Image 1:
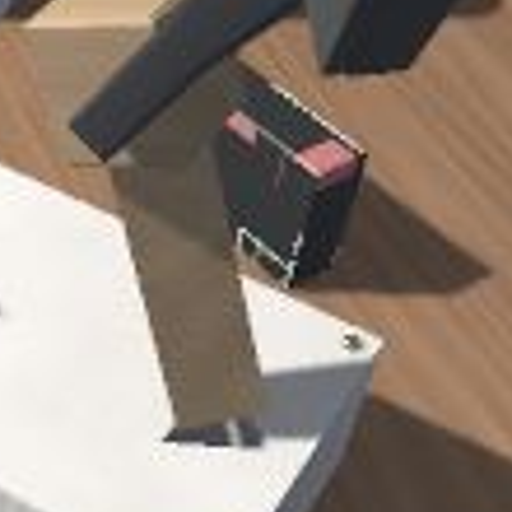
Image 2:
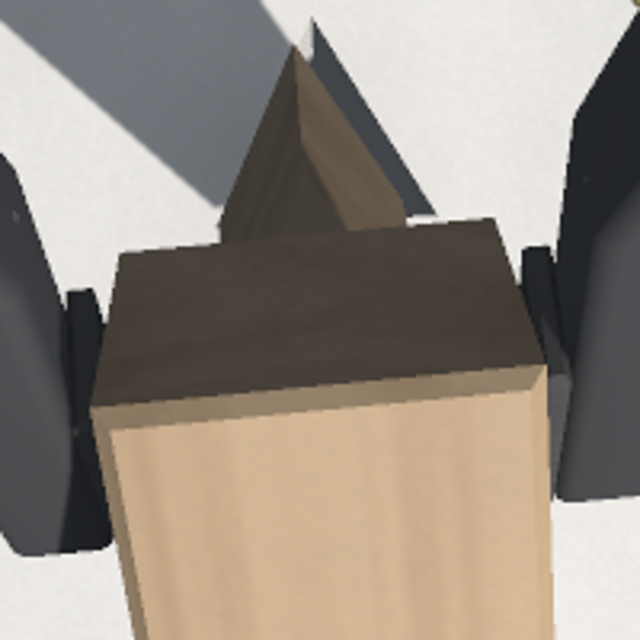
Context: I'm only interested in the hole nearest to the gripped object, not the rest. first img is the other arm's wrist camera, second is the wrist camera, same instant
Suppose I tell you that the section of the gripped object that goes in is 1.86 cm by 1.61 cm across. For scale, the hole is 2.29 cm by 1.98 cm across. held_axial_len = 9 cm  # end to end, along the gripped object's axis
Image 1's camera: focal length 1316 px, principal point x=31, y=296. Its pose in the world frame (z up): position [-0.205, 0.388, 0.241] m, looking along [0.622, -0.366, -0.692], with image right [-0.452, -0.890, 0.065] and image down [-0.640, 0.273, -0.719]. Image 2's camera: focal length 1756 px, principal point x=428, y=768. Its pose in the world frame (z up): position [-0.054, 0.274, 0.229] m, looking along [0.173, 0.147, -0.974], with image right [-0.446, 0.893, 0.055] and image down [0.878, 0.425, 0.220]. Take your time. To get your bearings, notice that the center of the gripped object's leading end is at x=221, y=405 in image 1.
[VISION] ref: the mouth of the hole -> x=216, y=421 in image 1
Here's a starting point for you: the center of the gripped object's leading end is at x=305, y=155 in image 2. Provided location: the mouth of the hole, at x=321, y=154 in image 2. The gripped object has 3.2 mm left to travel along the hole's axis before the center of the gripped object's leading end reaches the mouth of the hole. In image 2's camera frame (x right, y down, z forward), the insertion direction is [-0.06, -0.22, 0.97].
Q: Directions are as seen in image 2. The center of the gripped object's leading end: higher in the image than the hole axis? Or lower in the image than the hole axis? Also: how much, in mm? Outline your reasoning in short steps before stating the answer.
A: Tip at x=305, y=155, hole at x=321, y=154
Gap along the axis ≈ 3.2 mm
Pushed straight in, it lands at x=306, y=158
Its miss has a component of 4.5 px toward the bottom of the picture
Scale that way ≈ 10.35 px/mm
Offset = 4.5 / 10.35 = 0.4 mm
=> lower, 0.4 mm
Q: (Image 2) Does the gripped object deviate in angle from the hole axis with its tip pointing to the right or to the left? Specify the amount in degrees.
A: left, 2 degrees
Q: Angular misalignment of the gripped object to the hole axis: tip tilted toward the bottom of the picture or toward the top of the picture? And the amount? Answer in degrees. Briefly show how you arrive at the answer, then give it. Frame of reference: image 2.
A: Tip at x=305, y=155
50 mm back along its center line: x=320, y=341
If it were straight, that would be at x=296, y=71
The difference has a component of 264.7 px toward the bottom of the picture
At about 14.06 px/mm, that's 264.7 / 14.06 = 18.8 mm
Its top leans asin(18.8 / 50) = 22° that way, so its tip points toward the top of the picture
=> up, 22 degrees
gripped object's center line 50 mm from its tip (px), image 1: x=170, y=192
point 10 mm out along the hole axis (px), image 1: x=224, y=388
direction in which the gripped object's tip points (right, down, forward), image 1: [0.26, 0.82, 0.51]
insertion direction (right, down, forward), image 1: [-0.06, 0.72, 0.69]
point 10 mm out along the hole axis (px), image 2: x=321, y=141
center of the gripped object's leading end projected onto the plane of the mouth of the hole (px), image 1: x=218, y=415
